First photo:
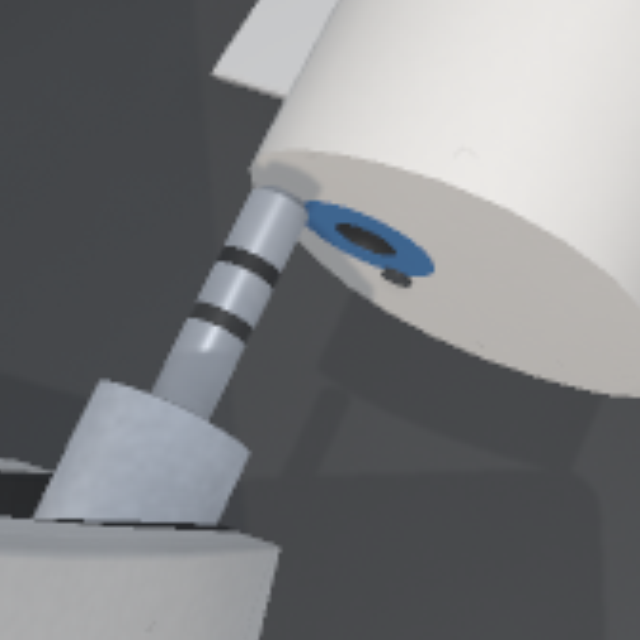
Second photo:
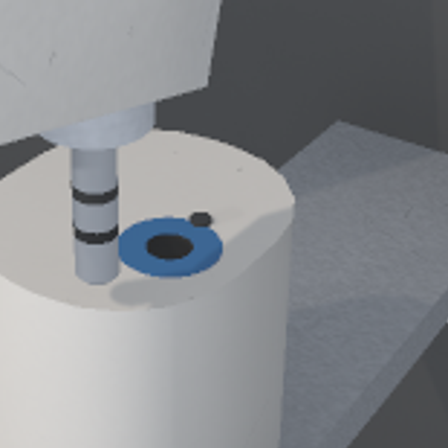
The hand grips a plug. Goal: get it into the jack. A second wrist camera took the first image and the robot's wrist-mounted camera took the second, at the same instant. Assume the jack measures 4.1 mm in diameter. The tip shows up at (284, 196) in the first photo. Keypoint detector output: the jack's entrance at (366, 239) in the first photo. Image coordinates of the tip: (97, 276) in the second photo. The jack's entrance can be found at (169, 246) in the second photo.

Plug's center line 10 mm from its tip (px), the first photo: (205, 353)
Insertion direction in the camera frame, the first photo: [0.41, -0.90, 0.14]
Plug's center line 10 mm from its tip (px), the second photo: (94, 166)
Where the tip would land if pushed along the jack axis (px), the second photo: (98, 298)
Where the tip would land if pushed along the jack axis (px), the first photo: (300, 163)
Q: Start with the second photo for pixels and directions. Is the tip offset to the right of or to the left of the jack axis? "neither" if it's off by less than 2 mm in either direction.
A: Left
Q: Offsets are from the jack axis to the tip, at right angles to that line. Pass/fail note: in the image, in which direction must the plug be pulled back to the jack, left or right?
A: Right
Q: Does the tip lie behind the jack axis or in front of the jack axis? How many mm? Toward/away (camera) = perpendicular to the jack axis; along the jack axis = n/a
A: 7.4 mm in front
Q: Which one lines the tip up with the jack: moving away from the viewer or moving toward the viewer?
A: Away
